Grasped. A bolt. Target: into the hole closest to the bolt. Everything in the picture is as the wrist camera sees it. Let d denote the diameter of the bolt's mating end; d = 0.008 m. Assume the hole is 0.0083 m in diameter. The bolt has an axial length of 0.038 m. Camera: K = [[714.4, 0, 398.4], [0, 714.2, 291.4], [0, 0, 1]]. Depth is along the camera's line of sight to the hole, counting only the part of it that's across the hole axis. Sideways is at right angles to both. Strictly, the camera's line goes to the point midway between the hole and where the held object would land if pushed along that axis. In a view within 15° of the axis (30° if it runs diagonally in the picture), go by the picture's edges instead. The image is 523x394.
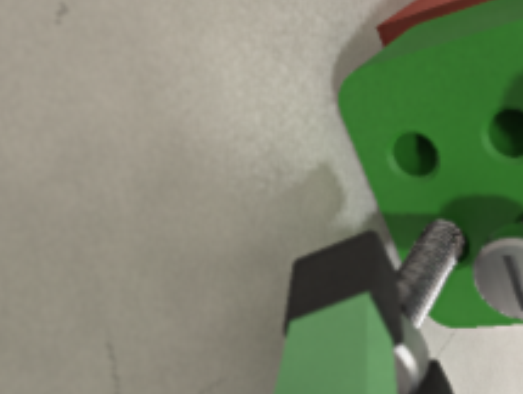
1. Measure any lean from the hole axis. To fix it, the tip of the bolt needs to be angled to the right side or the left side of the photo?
It needs to be angled to the right side.
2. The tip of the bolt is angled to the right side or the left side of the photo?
It is angled to the left side.
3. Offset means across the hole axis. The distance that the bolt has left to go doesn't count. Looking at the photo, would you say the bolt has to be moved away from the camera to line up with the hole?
Yes
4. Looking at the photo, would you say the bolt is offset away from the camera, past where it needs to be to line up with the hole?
No
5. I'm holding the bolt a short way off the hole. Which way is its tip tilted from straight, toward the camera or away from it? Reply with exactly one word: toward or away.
away
